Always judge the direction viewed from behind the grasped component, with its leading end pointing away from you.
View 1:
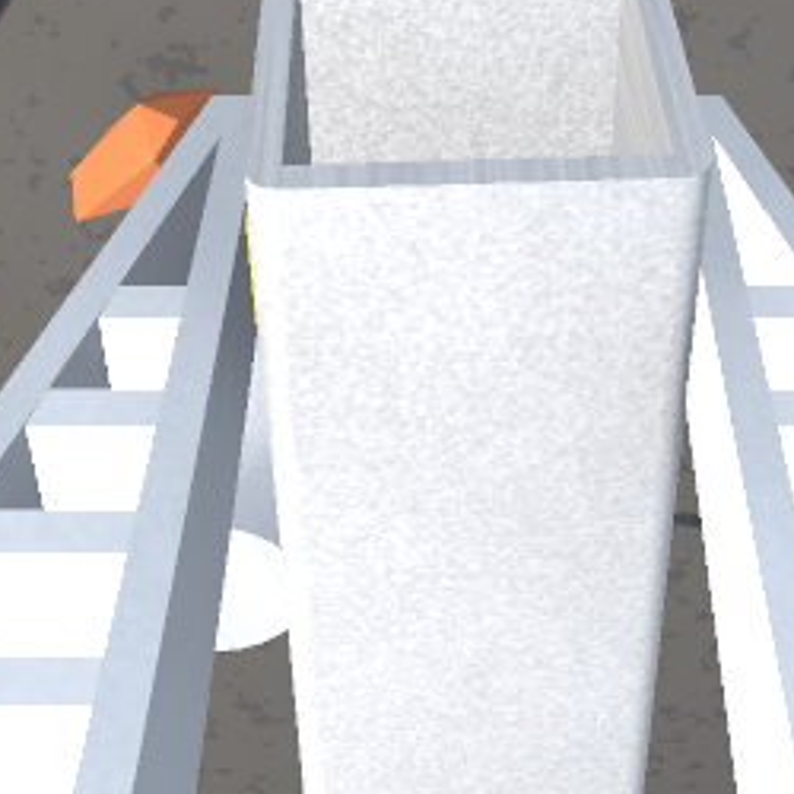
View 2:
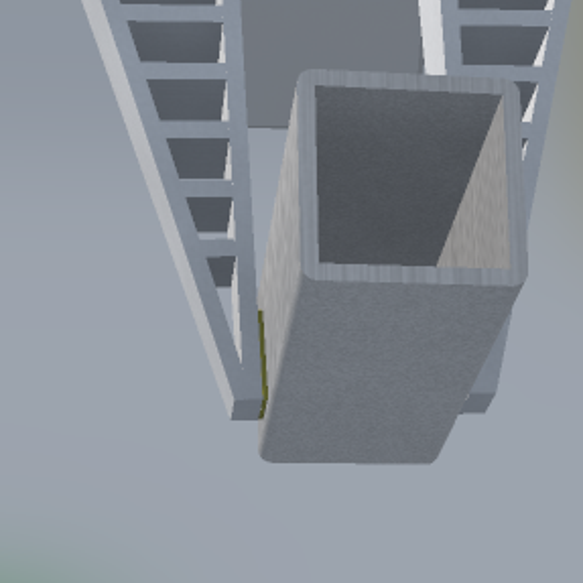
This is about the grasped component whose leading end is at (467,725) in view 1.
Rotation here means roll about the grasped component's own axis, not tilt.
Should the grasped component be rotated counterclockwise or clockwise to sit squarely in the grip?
clockwise
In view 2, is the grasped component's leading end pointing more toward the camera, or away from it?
toward
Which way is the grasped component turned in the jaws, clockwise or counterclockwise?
counterclockwise
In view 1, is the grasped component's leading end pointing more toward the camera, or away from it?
away
